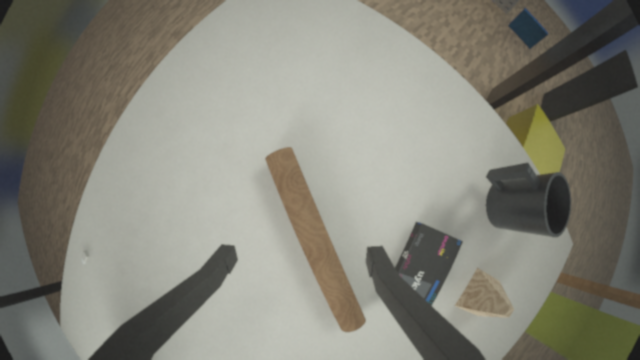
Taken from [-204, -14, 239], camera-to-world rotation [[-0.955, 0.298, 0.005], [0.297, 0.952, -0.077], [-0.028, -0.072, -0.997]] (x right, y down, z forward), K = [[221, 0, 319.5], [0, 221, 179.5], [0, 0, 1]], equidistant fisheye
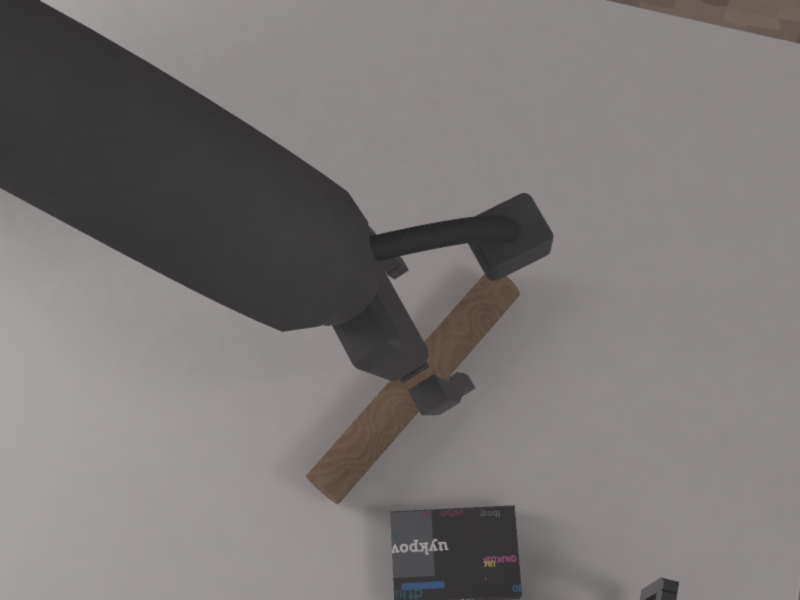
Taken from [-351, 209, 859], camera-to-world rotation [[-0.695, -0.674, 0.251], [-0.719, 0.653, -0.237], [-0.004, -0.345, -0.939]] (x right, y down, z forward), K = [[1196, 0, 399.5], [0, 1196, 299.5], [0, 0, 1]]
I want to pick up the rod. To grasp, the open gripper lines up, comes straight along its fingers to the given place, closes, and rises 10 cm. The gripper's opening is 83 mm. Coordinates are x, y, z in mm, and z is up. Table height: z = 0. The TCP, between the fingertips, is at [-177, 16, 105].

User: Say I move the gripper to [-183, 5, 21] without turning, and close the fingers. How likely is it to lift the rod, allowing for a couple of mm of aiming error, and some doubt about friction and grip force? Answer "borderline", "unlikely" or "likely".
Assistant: borderline

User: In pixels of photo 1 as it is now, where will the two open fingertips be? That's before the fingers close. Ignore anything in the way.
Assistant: [270, 220] and [353, 220]

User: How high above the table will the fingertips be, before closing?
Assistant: 21 mm
